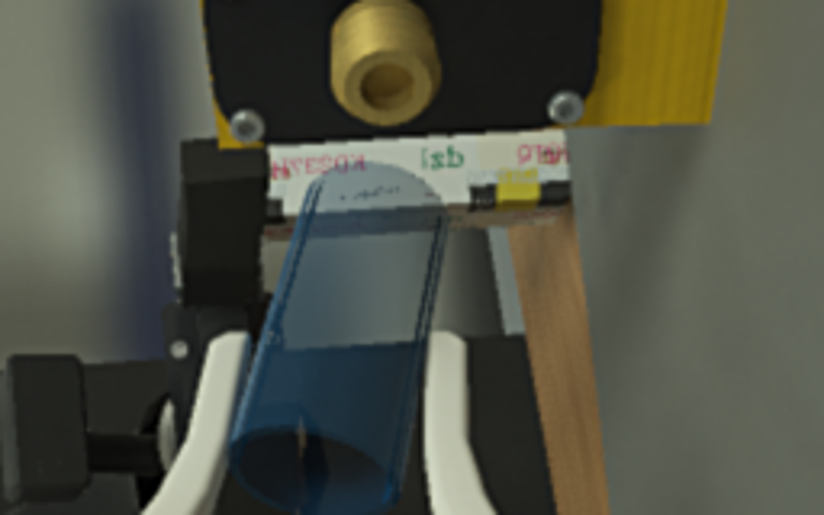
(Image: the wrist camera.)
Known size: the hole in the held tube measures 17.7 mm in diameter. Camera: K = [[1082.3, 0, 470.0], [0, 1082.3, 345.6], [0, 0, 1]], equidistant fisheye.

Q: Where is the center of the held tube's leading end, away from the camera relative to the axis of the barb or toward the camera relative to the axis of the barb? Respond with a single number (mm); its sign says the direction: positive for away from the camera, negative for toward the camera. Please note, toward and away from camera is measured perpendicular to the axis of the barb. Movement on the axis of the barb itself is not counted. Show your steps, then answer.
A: Leading end at [376, 215], barb at [387, 87]
Gap along the axis ≈ 27.6 mm
Pushed straight on, it lands at [368, 114]
Its miss has a component of 24.4 px away from the camera
Scale that way ≈ 5.55 px/mm
Offset = 24.4 / 5.55 = 4.4 mm
=> 4.4
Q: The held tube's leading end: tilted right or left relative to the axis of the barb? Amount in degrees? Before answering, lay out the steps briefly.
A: Leading end at [376, 215]
30 mm back along its center line: [333, 391]
If it were straight, that would be at [388, 365]
The difference has a component of 59.2 px left
At about 8.53 px/mm, that's 59.2 / 8.53 = 6.9 mm
Its back end leans asin(6.9 / 30) = 13° that way, so its leading end points right
=> 13° right
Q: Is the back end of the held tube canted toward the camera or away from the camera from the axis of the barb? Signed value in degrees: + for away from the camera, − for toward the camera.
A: 9
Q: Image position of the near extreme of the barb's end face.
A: [384, 49]
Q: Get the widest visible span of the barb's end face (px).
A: 87
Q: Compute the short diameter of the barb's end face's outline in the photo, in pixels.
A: 75
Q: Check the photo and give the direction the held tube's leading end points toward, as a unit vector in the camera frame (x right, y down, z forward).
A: [0.12, -0.78, 0.62]
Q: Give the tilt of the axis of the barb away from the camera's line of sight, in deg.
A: 29
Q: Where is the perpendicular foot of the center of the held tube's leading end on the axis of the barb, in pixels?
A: [398, 186]
